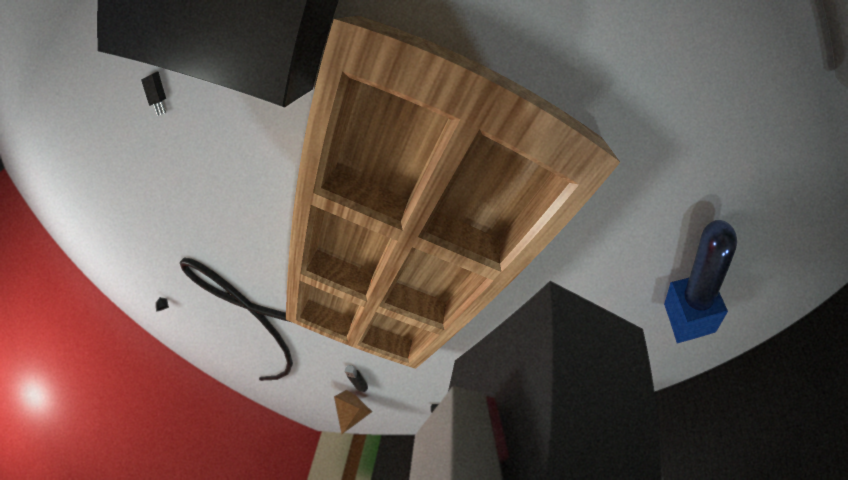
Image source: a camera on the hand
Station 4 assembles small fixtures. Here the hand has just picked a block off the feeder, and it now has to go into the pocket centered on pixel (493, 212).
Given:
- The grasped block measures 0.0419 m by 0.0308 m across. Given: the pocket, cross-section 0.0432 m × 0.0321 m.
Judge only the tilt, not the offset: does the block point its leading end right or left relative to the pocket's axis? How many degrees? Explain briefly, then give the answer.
Leading end at x=543, y=348
30 mm back along its center line: x=536, y=464
If it were straight, that would be at x=544, y=464
The difference has a component of 9.1 px left
At about 4.64 px/mm, that's 9.1 / 4.64 = 2.0 mm
Its tail end leans asin(2.0 / 30) = 4° that way, so its leading end points right
So: right, 4°
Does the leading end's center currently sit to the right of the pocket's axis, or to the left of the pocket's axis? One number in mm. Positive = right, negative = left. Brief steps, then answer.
Leading end at x=543, y=348, pocket at x=493, y=212
Gap along the axis ≈ 44.3 mm
Pushed straight in, it lands at x=531, y=234
Its miss has a component of 36.1 px right
Scale that way ≈ 2.9 px/mm
Offset = 36.1 / 2.9 = 12.4 mm
So: +12.4
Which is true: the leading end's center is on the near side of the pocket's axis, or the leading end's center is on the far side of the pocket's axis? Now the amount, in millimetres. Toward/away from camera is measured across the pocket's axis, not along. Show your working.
Leading end at x=543, y=348, pocket at x=493, y=212
Gap along the axis ≈ 44.3 mm
Pushed straight in, it lands at x=531, y=234
Its miss has a component of 25.2 px to the far side
Scale that way ≈ 2.28 px/mm
Offset = 25.2 / 2.28 = 11.1 mm
So: far side, 11.1 mm
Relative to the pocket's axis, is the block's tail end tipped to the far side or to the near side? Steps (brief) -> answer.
If it were straight, the block would be seen about 62° from end-on
It's seen about 59° from end-on
Its tail end leans 62 - 59 = 3° to the near side, so its leading end points to the far side
So: near side
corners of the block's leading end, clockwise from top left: x=457, y=359, x=550, y=281, x=640, y=327, x=537, y=387
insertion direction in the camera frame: [0.16, -0.67, 0.72]
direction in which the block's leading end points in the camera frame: [0.24, -0.64, 0.73]
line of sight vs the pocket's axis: 37°
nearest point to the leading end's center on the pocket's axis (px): x=492, y=328
